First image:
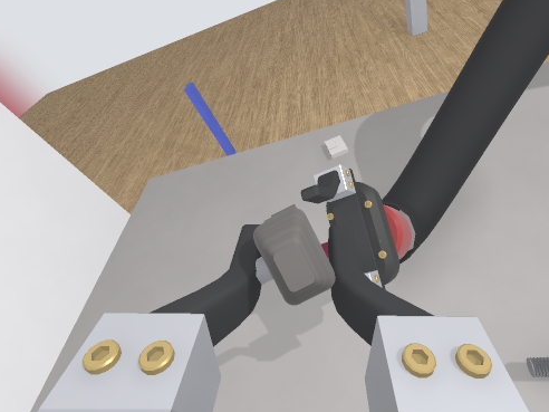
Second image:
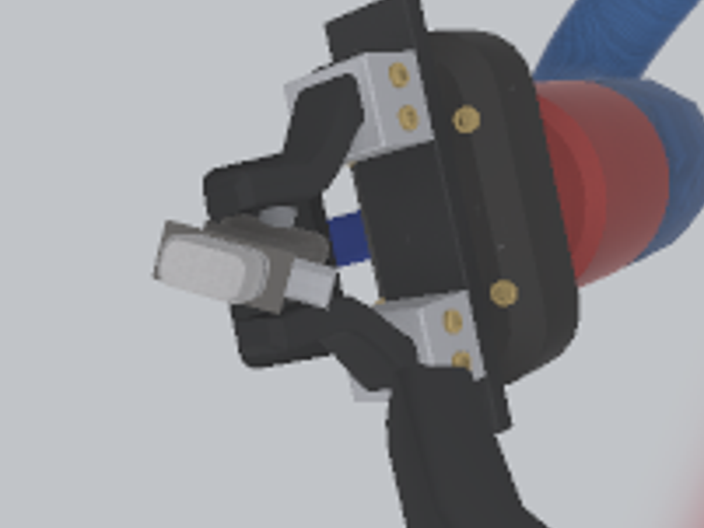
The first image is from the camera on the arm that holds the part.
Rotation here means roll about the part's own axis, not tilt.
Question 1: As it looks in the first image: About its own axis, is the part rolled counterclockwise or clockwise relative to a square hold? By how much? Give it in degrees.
Counterclockwise, 27 degrees
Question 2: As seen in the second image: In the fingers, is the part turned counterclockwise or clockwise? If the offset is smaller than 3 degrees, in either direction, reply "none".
Clockwise
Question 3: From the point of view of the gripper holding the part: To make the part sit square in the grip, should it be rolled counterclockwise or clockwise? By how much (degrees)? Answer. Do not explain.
Clockwise, 27 degrees
